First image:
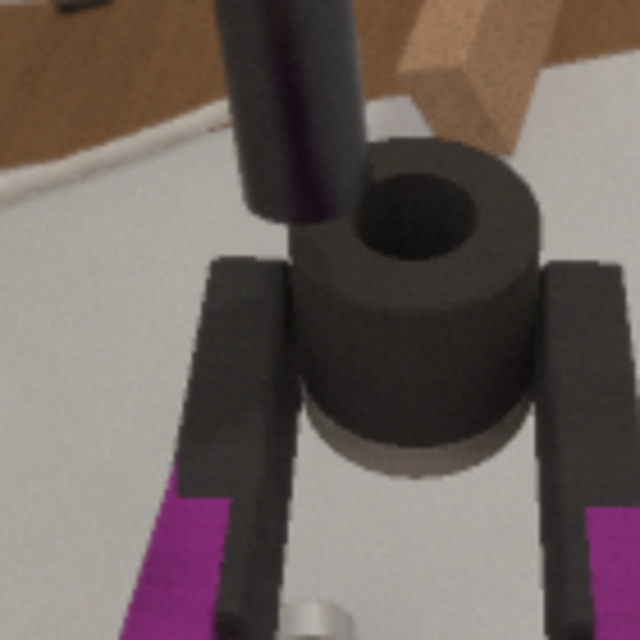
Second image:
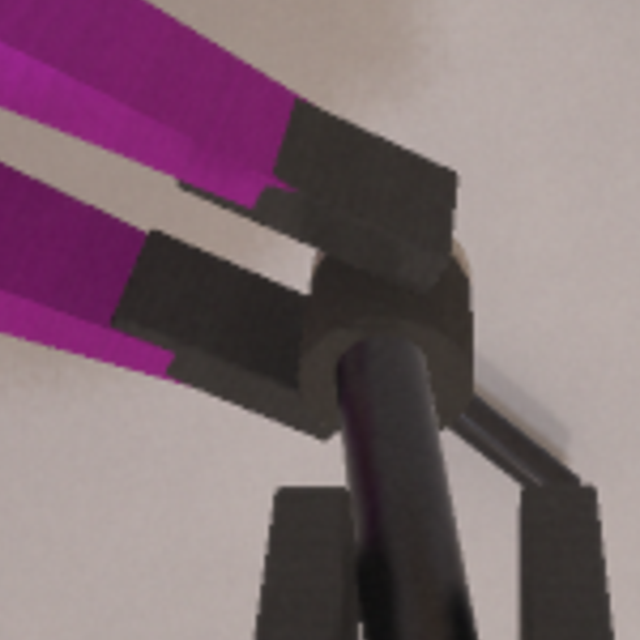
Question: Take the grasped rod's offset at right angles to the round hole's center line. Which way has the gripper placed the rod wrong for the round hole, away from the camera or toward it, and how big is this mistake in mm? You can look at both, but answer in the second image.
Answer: Toward the camera, 10 mm.
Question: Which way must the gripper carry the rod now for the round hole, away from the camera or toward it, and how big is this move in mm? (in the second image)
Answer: Away from the camera, 10 mm.
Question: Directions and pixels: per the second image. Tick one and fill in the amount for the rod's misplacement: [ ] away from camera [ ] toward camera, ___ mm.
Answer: Toward camera, 10 mm
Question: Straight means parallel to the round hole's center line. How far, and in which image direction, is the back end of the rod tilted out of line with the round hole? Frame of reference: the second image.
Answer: 8° to the right
